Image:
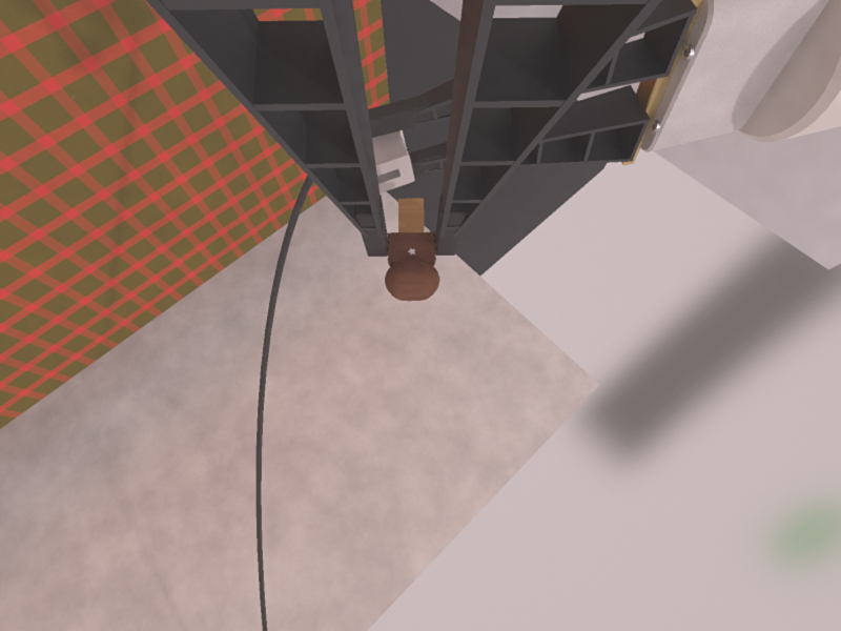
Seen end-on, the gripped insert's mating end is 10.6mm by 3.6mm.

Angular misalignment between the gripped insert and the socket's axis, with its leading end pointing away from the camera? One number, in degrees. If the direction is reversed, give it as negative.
-12
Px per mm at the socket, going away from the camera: 1.7
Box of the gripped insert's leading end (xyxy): [398, 198, 423, 202]
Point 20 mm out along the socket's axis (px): (399,212)
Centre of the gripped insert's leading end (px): (410,200)
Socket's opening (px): (387,177)
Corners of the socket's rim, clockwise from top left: (372,177), (398,168), (400,176), (375,185)
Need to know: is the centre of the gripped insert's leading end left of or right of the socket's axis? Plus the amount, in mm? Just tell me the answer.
6 mm right
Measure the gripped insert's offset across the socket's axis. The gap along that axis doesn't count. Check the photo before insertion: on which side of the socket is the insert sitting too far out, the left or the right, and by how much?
The right, 6 mm
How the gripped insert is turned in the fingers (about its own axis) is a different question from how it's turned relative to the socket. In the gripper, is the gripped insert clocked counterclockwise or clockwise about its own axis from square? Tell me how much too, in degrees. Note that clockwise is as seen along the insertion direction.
0°
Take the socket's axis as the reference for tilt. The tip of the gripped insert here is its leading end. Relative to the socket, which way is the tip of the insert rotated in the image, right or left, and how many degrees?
Right, 18 degrees
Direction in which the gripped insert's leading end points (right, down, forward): [-0.02, -0.98, 0.20]
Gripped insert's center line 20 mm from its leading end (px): (411,245)
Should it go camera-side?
Yes.
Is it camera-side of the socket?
No.
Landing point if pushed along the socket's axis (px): (402,178)
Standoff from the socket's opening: 13 mm
